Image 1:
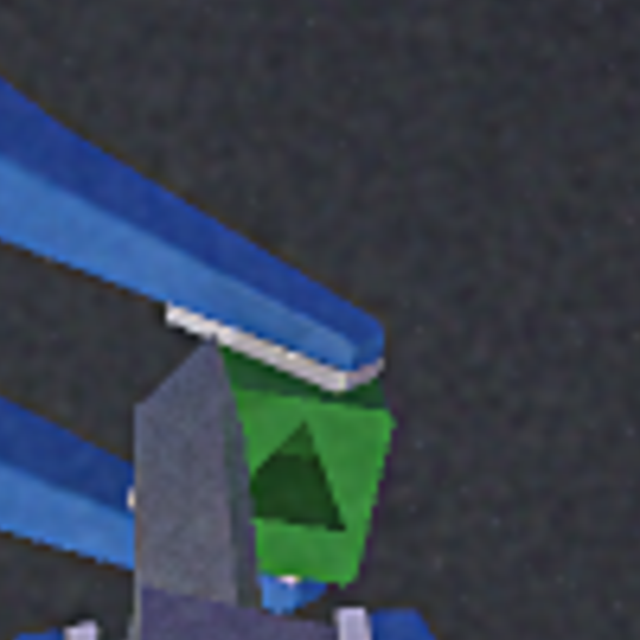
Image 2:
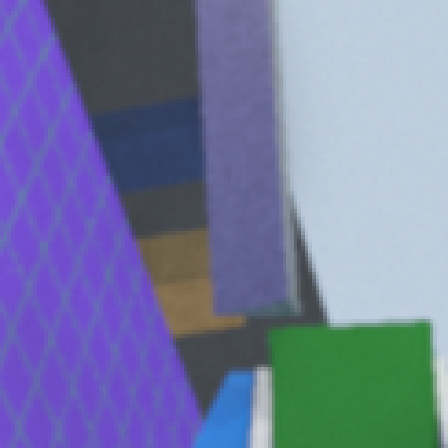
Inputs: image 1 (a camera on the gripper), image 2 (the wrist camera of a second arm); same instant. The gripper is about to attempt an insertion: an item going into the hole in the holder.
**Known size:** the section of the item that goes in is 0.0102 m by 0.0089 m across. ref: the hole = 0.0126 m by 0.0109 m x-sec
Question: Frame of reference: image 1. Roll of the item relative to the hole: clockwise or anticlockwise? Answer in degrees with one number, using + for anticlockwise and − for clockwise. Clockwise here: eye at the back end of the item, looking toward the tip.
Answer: -3
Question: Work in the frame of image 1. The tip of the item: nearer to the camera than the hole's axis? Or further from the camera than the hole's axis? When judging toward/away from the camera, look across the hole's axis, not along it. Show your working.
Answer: Image 1: tip at [198, 391], hole at [289, 488]
Image 2: tip at [267, 310], hole at [351, 338]
Let g be the gap along the axis, d the offset away from image 1's camera, and s the offset to the right in image 1
s ≈ -6.6 mm
In image 1 it looks -10.3 mm out along the axis: 0.44 g + 0.9 d + 0.03 s = -10.3
In image 2 it looks 3.6 mm out along the axis: 0.98 g - 0.07 d - 0.18 s = 3.6
Solving: g = 1.6 mm, d = -12.0 mm
So: nearer
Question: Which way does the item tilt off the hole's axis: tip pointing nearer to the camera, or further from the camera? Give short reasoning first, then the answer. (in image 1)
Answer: If it were straight, the item would be seen about 24° from end-on
It's seen about 22° from end-on
Its back end leans 24 - 22 = 2° nearer to the camera, so its tip points further from the camera
So: further
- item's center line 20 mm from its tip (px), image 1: [203, 479]
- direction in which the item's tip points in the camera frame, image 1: [-0.01, -0.36, 0.93]
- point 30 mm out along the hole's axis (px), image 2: [337, 98]
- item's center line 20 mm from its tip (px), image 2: [256, 136]
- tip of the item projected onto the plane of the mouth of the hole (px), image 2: [267, 324]
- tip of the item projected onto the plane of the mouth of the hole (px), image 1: [197, 384]
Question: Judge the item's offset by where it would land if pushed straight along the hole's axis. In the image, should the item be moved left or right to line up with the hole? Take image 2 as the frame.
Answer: Right
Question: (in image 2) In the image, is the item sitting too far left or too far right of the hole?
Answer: Left
